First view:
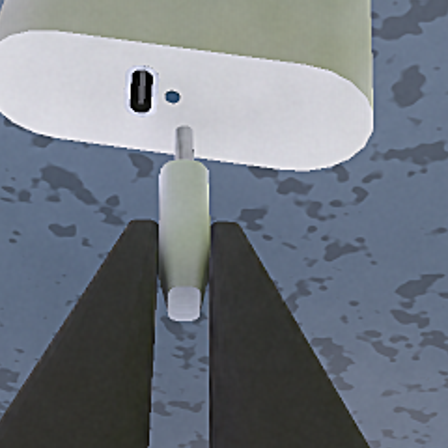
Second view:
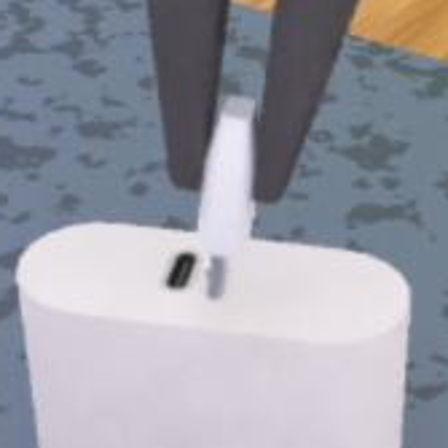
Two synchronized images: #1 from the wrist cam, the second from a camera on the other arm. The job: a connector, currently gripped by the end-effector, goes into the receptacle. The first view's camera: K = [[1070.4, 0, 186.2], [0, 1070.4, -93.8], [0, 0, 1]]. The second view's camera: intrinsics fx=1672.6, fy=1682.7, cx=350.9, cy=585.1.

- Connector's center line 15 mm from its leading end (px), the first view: (184, 236)

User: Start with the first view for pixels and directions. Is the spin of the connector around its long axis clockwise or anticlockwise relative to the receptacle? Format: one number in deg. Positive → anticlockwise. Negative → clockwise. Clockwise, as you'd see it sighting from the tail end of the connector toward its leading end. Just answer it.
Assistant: 3
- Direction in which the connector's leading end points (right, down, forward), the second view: [-0.16, 0.75, 0.64]
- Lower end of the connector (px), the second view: (218, 285)

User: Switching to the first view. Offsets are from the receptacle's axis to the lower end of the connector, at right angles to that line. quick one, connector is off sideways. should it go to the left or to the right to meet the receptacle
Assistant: to the left

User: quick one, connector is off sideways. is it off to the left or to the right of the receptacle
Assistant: to the right
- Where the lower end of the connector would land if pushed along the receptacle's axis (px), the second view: (218, 303)

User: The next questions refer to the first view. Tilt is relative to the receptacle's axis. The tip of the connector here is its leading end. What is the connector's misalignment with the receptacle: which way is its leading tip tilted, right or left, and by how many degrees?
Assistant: Left, 6 degrees

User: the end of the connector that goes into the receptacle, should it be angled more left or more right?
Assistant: right
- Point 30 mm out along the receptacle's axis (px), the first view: (101, 293)
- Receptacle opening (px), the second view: (181, 270)

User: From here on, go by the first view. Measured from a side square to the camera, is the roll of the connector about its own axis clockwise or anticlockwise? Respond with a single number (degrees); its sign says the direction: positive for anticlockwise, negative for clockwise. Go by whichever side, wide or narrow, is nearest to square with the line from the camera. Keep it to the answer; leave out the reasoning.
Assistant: -1
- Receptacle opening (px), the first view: (141, 91)

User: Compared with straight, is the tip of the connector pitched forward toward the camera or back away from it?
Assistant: The tip is pitched back away from the camera.
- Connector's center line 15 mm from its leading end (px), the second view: (230, 180)
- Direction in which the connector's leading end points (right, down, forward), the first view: [-0.01, -0.56, 0.83]
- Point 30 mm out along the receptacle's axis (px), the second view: (171, 62)

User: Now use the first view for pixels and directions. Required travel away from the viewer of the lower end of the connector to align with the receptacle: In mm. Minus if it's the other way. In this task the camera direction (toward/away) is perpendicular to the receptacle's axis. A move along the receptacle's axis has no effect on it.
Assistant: -6.1

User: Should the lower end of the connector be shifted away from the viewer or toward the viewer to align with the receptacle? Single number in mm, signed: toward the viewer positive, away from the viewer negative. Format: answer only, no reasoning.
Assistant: 6.1
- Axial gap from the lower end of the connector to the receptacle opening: 2.9 mm
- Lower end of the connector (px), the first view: (183, 146)
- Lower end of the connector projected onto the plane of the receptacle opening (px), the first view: (186, 129)

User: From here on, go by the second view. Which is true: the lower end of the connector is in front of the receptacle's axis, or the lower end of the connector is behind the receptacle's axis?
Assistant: In front

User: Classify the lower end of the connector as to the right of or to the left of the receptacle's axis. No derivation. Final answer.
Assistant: Right

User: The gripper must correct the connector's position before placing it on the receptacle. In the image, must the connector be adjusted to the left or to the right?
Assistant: To the left
